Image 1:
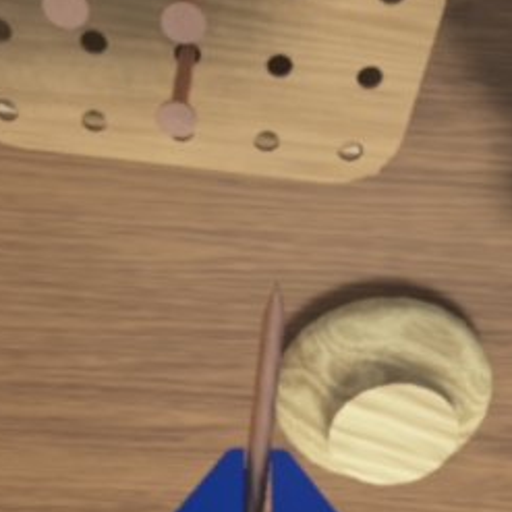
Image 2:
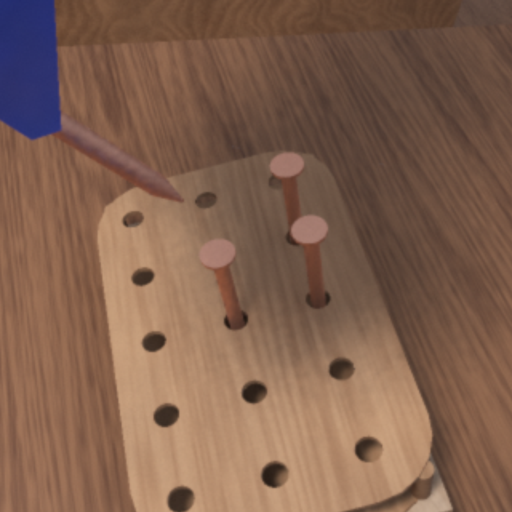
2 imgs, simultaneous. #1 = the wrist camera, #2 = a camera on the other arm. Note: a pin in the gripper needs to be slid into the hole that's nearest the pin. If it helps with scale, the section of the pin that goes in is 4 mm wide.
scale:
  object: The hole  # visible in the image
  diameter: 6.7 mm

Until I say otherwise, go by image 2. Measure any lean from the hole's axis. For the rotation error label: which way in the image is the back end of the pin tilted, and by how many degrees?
Left, 33°

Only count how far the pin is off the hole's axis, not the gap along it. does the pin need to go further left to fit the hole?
no

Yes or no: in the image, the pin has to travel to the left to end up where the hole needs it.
No

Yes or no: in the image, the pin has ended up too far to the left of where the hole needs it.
Yes
